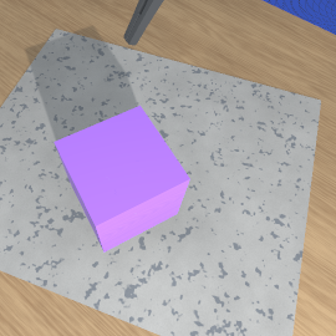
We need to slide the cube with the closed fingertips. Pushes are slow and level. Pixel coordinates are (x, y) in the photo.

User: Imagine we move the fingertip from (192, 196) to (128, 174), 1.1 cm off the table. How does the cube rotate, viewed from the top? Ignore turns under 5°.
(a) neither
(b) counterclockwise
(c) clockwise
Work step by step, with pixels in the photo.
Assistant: In the photo, it goes mostly left.
The center of mass is at (121, 181). Projected to the push's height, it's at (122, 192).
The push's line passes above the center of mass.
Pushing left, above the center of mass, turns it counterclockwise.
Answer: b
